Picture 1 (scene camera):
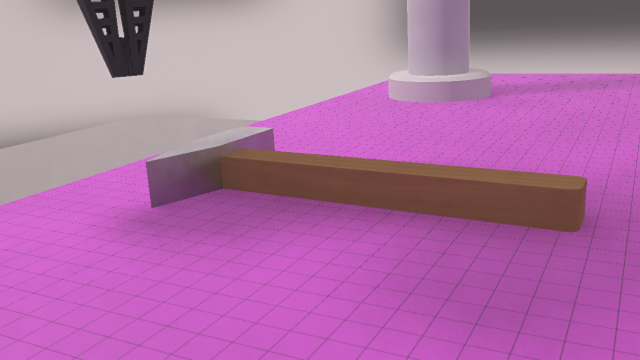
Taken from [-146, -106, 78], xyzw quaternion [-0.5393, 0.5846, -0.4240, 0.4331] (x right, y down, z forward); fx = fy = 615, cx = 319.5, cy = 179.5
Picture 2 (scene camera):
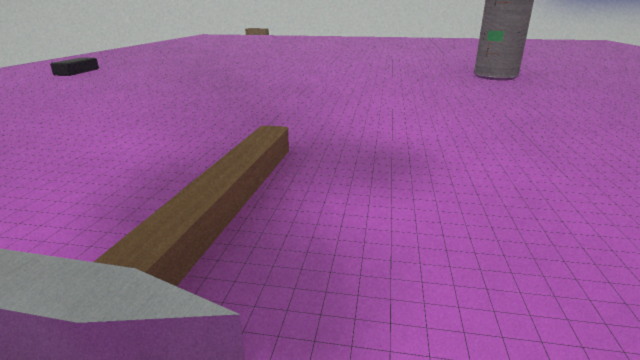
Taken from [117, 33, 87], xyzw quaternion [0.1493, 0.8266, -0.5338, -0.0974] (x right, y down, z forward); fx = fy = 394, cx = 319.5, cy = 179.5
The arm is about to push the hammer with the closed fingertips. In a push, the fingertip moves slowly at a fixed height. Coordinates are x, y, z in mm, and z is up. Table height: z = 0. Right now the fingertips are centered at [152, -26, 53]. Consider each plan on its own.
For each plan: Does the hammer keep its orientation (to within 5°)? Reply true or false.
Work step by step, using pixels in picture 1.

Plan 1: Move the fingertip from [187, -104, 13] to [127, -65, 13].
Center of mass: [236, 162]
Path: [295, 135] to [210, 165]
Looking along the push, its line passes 1 mm left of the center of mass.
That leaves almost no lever to turn it.
Answer: true

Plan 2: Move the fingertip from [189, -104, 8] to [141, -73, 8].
Center of mass: [236, 162]
Path: [296, 143] to [232, 168]
The line of the push goes through the center of mass.
That leaves almost no lever to turn it.
Answer: true

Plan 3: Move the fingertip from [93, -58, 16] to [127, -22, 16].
Center of mass: [236, 162]
Path: [183, 180] to [114, 165]
Looking along the push, its line passes 48 mm left of the center of mass.
Pushing on the left turns it clockwise.
Answer: false

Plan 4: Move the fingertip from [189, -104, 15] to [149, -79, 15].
Center of mass: [236, 162]
Path: [296, 131] to [244, 150]
Looking along the push, its line passes 1 mm left of the center of mass.
That leaves almost no lever to turn it.
Answer: true
